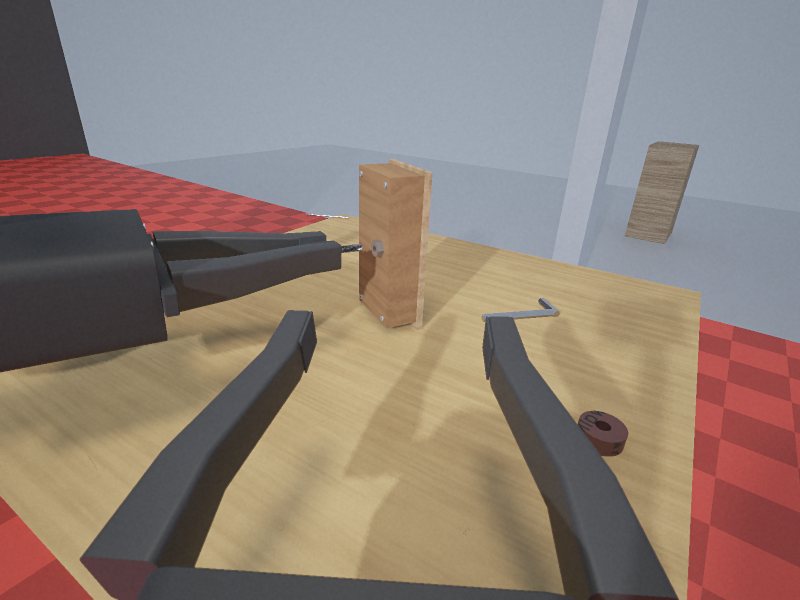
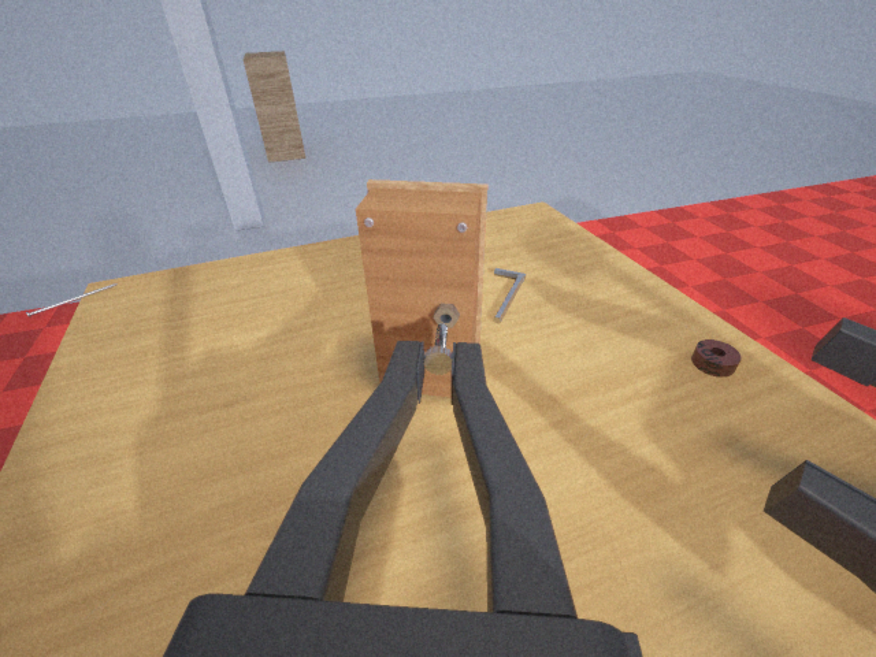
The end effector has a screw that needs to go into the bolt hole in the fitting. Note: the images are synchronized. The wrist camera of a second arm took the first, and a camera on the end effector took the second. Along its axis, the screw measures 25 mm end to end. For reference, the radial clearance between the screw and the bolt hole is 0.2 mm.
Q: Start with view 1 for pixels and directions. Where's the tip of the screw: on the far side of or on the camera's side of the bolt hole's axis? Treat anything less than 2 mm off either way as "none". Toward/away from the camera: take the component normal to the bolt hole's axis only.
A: none
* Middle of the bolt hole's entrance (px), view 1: (374, 248)
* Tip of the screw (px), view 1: (360, 247)
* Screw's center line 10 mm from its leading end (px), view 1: (347, 248)
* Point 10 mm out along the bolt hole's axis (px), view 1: (360, 250)
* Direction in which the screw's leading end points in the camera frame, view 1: [0.84, -0.16, 0.52]
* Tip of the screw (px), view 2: (442, 327)
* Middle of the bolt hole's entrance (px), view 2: (445, 318)
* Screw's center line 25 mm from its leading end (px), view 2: (438, 363)
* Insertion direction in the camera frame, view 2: [0.17, -0.60, 0.78]
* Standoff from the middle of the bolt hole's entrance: 1.00 cm
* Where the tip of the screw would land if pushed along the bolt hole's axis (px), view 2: (445, 314)
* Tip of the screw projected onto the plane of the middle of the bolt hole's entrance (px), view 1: (374, 245)
